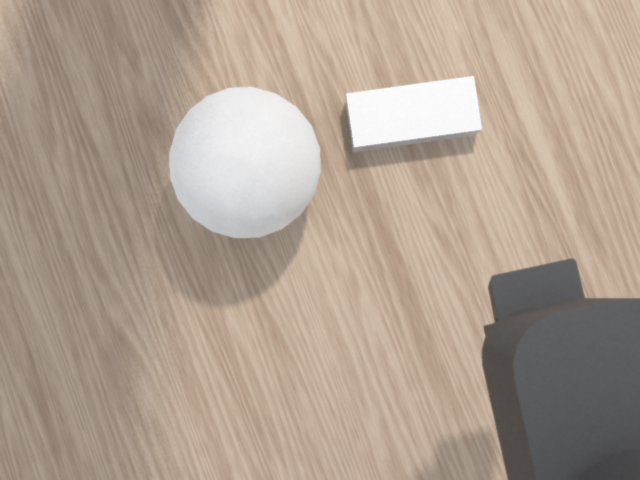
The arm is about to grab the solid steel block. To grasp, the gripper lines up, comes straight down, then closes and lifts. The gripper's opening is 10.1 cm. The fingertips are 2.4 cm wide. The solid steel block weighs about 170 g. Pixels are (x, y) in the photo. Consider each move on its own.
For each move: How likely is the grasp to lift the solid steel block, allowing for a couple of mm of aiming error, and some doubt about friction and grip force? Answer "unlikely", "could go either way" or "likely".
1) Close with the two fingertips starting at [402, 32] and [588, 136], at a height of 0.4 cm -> unlikely
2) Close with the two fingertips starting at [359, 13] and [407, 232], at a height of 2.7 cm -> unlikely
